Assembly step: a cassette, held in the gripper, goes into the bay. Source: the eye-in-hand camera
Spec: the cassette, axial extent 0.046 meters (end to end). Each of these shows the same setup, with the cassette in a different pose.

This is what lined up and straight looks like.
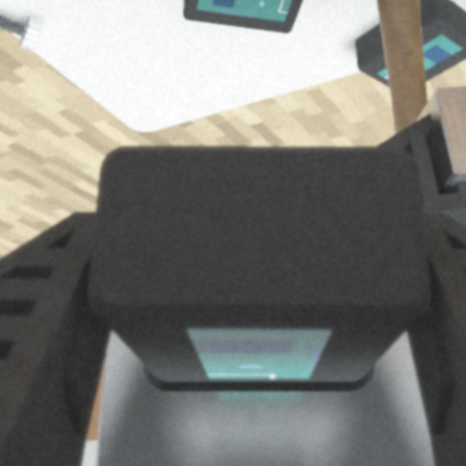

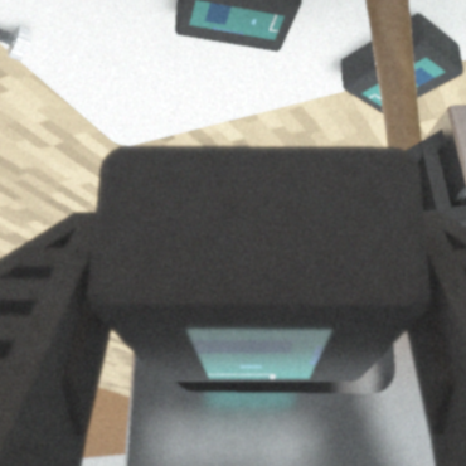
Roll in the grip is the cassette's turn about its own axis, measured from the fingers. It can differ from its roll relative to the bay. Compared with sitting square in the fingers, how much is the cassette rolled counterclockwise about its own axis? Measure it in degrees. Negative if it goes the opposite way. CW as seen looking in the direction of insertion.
0

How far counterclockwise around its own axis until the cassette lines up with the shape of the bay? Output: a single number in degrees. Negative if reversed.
0

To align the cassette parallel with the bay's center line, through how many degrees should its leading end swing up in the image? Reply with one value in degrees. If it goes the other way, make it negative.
-2

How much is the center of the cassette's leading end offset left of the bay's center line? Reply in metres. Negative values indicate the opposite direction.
0.0042

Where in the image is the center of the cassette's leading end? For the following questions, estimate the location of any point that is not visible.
(259, 322)

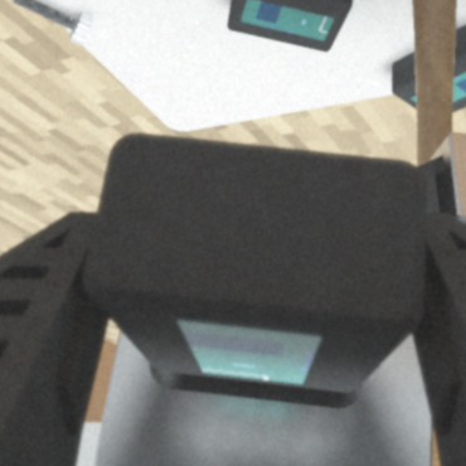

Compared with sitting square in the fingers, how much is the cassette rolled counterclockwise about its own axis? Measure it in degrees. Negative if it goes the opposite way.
-6

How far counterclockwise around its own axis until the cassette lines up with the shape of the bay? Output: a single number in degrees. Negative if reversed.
0

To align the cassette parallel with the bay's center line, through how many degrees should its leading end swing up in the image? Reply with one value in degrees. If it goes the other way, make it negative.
0

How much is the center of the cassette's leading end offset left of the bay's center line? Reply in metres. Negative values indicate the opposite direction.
0.0000

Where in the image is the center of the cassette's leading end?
(260, 322)

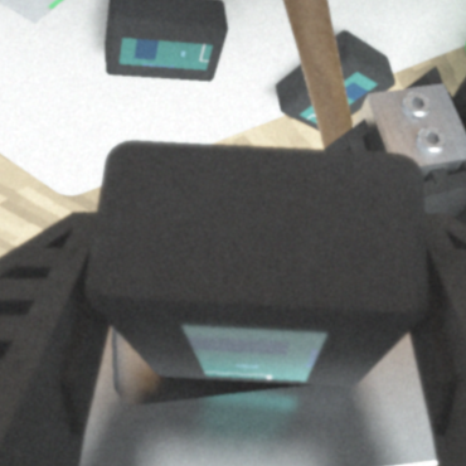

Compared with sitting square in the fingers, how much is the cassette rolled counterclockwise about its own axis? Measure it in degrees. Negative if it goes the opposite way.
-3

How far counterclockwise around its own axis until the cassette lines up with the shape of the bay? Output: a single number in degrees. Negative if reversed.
10

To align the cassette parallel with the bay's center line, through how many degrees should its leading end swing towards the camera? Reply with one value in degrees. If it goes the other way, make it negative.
6

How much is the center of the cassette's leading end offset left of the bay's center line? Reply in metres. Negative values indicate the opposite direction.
-0.0052

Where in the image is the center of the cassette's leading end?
(259, 322)

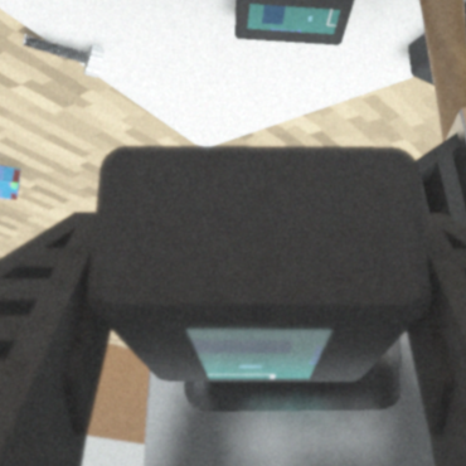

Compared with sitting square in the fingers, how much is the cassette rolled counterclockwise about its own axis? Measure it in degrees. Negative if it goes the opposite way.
0

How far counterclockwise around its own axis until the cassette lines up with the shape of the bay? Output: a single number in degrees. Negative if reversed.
0

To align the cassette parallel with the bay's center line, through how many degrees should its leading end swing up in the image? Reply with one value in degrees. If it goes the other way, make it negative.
0

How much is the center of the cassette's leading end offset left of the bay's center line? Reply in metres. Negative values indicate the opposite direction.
0.0045

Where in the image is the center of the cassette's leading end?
(259, 322)

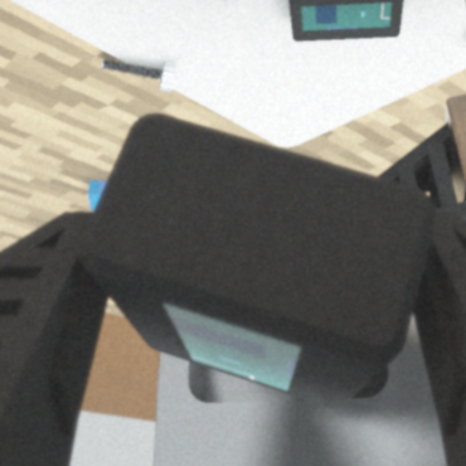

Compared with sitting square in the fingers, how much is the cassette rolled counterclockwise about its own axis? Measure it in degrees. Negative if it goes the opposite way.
-18

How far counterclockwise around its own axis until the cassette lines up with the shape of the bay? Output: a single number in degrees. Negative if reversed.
18

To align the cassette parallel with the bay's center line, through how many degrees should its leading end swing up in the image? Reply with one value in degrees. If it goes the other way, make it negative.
0

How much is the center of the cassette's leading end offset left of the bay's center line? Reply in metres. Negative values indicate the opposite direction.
0.0000

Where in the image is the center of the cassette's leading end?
(259, 322)

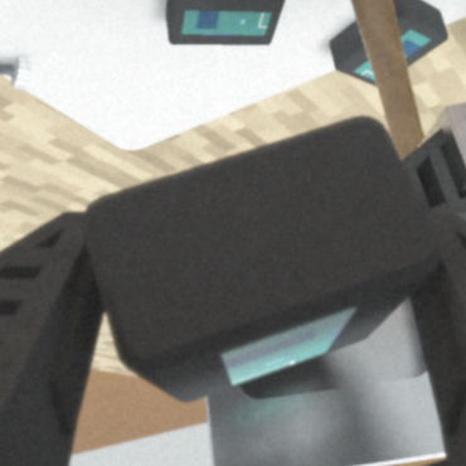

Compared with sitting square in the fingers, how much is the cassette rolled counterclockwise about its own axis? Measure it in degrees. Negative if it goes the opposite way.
19

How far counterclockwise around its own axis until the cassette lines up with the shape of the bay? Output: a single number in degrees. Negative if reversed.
-11

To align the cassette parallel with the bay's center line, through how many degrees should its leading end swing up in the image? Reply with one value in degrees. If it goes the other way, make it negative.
-1

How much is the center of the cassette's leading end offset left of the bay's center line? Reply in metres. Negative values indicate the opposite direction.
0.0130

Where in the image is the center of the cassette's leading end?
(258, 314)

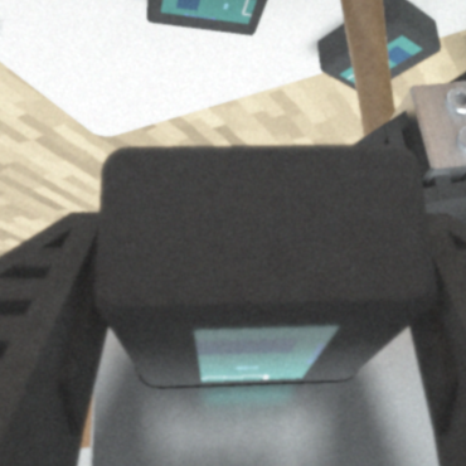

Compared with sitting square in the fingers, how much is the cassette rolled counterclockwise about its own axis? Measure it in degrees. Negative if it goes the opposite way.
2

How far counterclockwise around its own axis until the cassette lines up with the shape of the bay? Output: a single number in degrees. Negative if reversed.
0

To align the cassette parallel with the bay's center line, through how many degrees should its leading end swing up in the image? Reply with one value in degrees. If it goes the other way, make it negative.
0

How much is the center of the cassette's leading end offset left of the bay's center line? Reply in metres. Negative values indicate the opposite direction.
0.0000

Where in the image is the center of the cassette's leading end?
(248, 323)
